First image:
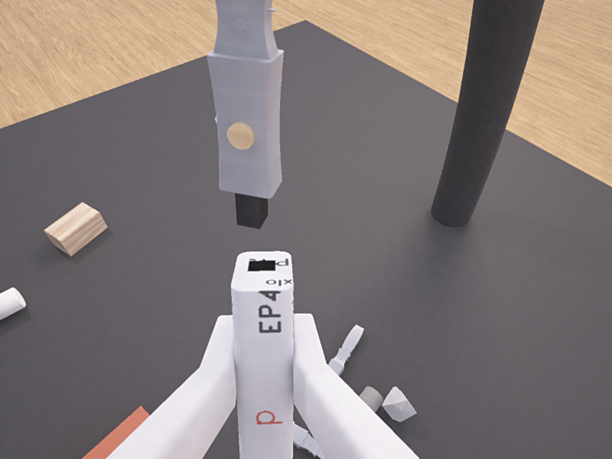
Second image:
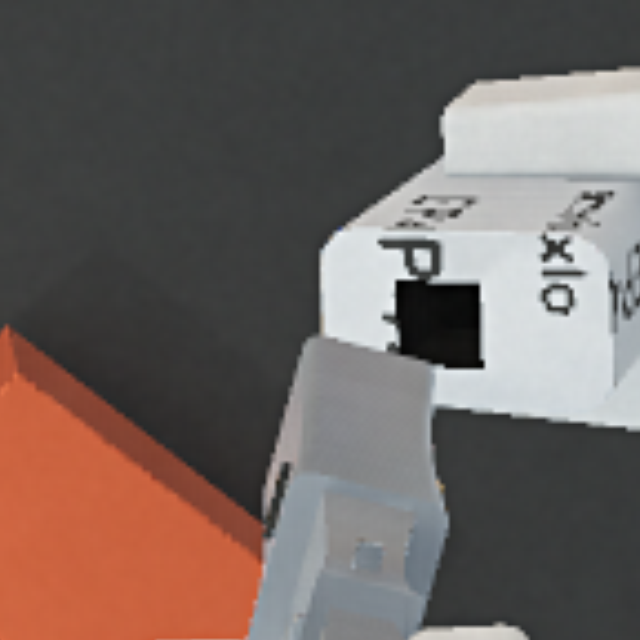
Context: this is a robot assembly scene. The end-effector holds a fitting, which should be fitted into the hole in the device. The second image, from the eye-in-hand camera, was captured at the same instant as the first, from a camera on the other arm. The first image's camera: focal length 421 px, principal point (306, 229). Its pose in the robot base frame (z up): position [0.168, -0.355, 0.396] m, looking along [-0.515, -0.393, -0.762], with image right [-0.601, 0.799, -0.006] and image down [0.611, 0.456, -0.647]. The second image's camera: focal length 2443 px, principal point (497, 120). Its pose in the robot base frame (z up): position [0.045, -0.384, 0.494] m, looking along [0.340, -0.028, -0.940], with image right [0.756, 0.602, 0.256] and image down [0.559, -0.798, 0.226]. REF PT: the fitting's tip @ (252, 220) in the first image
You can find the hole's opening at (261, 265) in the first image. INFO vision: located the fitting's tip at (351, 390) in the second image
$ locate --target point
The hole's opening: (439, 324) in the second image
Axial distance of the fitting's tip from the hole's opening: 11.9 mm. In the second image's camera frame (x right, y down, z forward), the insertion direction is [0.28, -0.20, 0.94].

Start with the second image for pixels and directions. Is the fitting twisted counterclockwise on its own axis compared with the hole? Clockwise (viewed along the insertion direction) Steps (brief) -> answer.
Across its tip, its midline runs from (311, 380) to (390, 400)
Matched to the hole, that would run from (310, 392) to (392, 389)
So it's rolled about 17° clockwise
Final answer: No

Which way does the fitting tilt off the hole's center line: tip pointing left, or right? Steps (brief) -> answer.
Tip at (351, 390)
30 mm back along its center line: (347, 515)
If it were straight, that would be at (207, 520)
The difference has a component of 132.1 px right
At about 13.58 px/mm, that's 132.1 / 13.58 = 9.7 mm
Its rear end leans asin(9.7 / 30) = 19° that way, so its tip points left
Final answer: Left
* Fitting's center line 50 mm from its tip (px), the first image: (245, 23)
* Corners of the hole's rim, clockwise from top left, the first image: (248, 260), (275, 260), (275, 271), (247, 271)
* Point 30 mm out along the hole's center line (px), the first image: (259, 157)
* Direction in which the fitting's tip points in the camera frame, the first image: [-0.05, 0.79, 0.61]
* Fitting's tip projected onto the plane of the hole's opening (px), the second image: (397, 349)
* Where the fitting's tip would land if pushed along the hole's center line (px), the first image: (254, 260)
